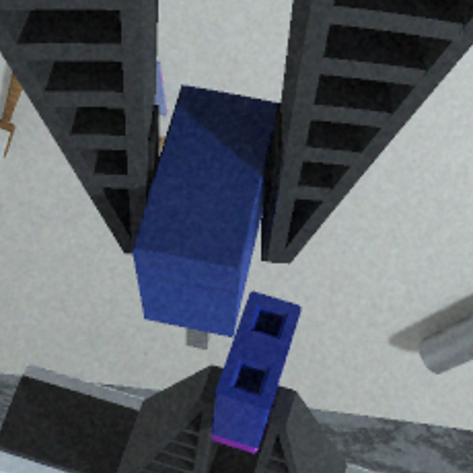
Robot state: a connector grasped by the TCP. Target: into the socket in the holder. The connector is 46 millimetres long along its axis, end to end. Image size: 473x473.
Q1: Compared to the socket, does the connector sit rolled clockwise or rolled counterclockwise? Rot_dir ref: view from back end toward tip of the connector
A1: counterclockwise

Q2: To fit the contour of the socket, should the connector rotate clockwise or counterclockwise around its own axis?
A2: clockwise

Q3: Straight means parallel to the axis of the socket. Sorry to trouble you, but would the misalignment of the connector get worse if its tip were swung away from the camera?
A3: Yes

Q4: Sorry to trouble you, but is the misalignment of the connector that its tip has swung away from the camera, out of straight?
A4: Yes

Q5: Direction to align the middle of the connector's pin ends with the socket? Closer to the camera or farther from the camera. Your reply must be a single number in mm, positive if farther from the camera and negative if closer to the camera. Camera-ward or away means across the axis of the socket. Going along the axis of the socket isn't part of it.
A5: -1.4

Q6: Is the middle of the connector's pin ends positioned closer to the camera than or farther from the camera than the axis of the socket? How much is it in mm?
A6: 1.4 mm farther

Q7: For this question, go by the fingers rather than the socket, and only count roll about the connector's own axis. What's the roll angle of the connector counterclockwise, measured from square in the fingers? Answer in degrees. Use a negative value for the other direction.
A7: -9.5

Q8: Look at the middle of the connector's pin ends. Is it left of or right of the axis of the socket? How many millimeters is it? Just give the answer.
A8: 10.4 mm left
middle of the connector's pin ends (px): (207, 306)
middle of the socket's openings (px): (259, 348)
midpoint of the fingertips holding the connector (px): (208, 237)
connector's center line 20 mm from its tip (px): (207, 257)
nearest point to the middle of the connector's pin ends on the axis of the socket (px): (265, 322)
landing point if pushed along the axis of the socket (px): (204, 333)
